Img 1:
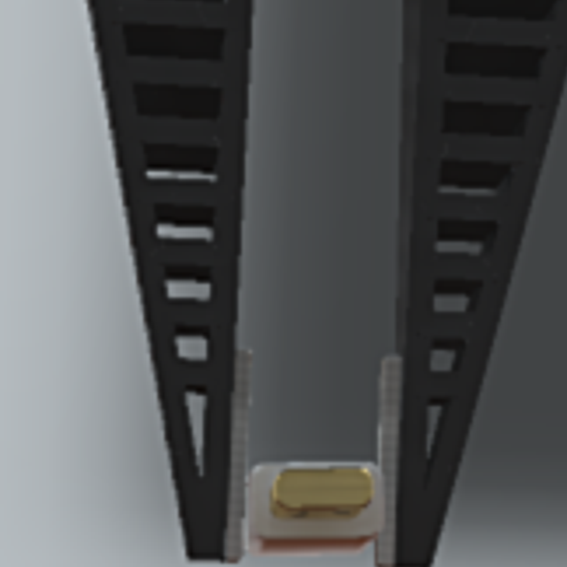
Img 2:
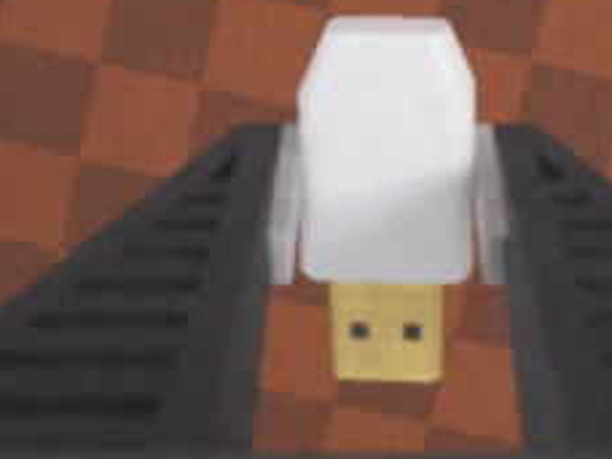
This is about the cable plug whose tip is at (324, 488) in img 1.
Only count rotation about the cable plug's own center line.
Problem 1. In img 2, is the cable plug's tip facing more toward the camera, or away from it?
away
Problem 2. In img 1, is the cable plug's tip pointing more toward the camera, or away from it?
toward
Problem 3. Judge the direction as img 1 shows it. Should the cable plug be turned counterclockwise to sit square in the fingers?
no
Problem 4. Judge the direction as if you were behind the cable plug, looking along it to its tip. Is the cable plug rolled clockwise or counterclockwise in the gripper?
clockwise
